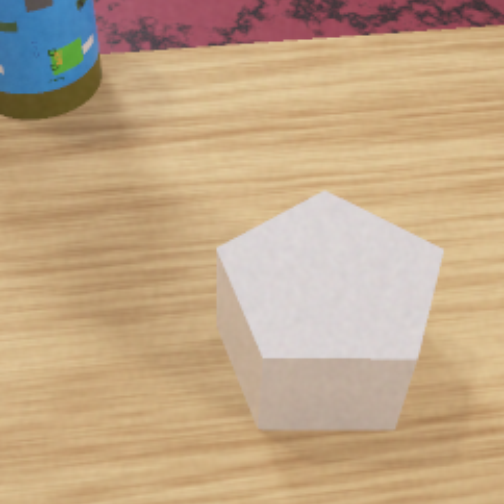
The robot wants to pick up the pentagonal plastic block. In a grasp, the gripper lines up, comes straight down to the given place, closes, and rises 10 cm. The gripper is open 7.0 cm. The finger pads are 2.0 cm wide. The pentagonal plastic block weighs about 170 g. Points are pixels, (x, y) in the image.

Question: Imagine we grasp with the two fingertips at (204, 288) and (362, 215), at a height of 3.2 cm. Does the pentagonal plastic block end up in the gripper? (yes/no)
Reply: yes
